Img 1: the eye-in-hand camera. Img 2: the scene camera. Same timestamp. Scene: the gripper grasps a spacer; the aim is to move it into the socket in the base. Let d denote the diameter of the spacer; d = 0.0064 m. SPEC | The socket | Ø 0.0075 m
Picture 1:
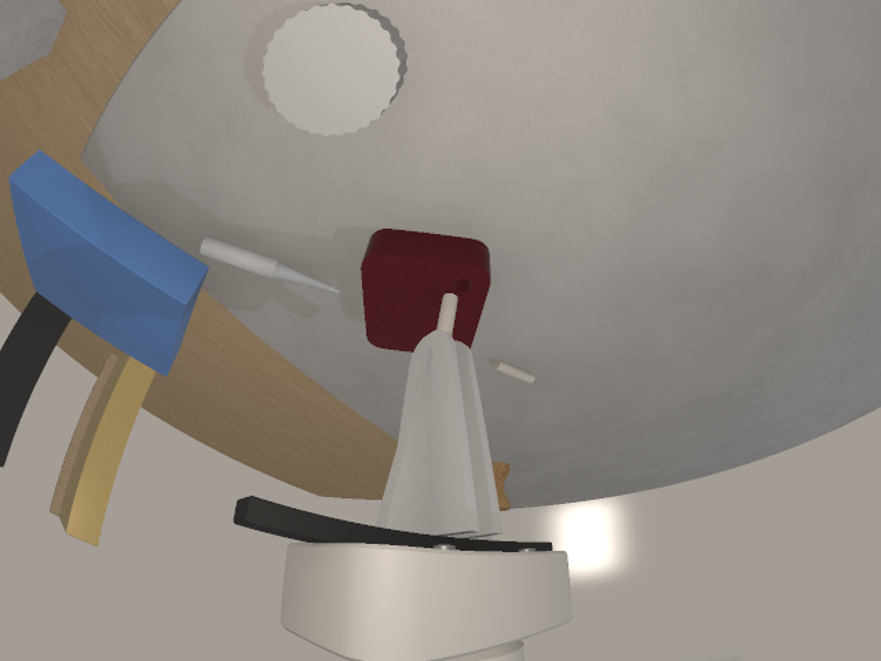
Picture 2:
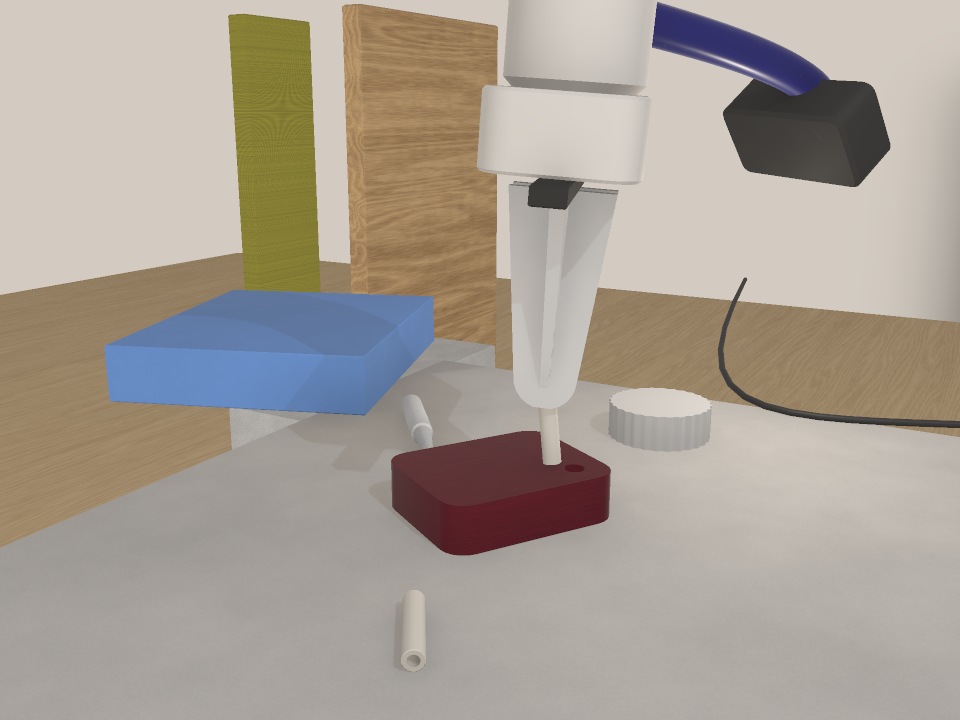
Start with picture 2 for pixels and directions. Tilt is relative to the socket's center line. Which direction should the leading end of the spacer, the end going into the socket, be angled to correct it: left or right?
left
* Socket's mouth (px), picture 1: (462, 285)
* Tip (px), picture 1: (450, 298)
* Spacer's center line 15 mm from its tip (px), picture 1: (445, 326)
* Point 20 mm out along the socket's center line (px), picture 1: (461, 322)
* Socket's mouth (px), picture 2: (574, 468)
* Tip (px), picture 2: (552, 462)
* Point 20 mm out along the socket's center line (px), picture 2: (575, 413)
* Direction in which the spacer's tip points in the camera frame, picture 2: [0.09, 0.97, 0.20]
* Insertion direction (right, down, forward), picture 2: [0.00, 0.97, 0.24]
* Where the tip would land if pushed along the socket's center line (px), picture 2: (552, 467)
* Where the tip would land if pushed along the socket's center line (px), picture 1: (450, 294)
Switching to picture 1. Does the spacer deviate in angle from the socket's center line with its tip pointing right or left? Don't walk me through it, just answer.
Right
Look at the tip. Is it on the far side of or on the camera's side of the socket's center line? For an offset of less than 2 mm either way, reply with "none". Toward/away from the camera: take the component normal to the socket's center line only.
Far side
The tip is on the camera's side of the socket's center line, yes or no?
No
